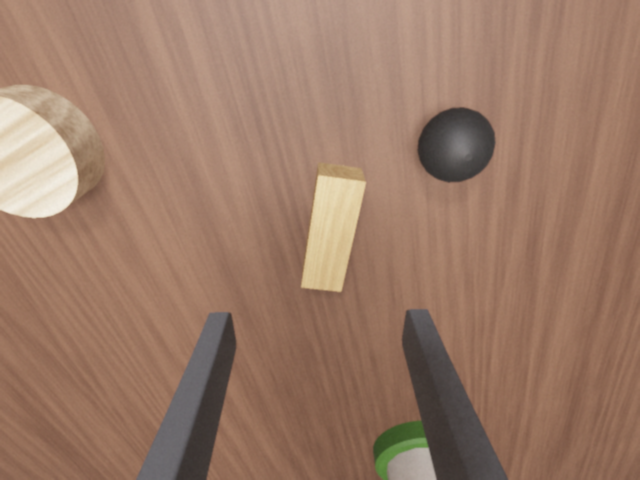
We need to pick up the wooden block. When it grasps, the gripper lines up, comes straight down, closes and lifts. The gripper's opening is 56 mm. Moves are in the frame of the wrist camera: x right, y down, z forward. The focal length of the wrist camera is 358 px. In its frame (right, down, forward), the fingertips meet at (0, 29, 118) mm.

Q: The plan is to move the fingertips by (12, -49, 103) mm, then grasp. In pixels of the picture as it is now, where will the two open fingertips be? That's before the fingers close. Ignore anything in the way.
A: (293, 208) and (384, 207)

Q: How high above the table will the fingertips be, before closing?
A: 6 mm

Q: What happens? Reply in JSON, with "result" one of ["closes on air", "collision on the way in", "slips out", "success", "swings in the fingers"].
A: {"result": "success"}
